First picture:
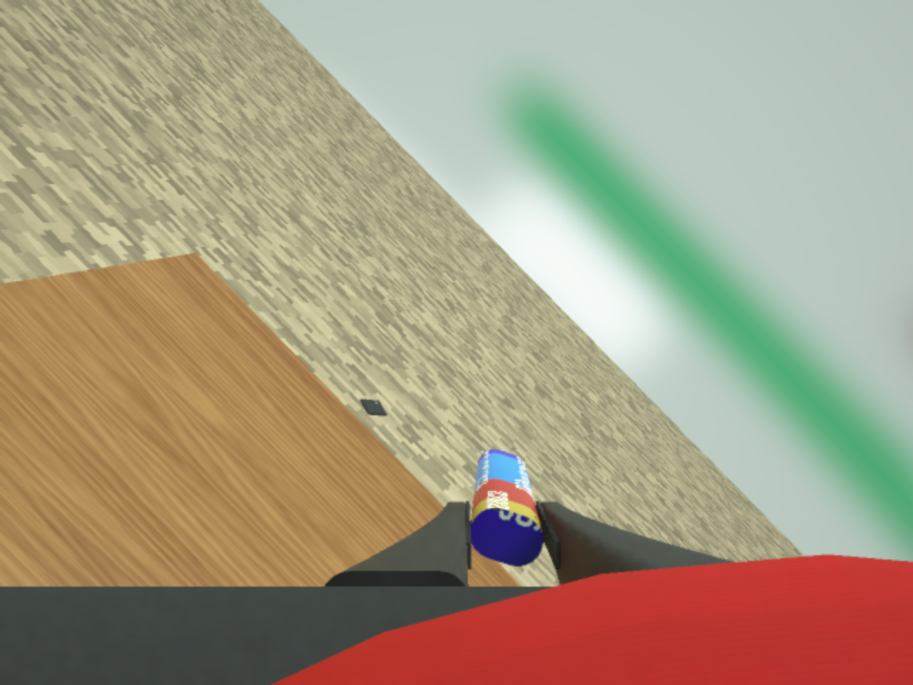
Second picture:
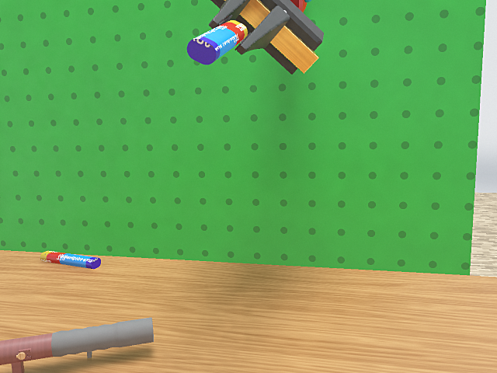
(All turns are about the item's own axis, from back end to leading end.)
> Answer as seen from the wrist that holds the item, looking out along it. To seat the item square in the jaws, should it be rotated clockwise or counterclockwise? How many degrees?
Counterclockwise, 17.4°

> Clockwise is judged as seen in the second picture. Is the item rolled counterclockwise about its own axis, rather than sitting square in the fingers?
Yes
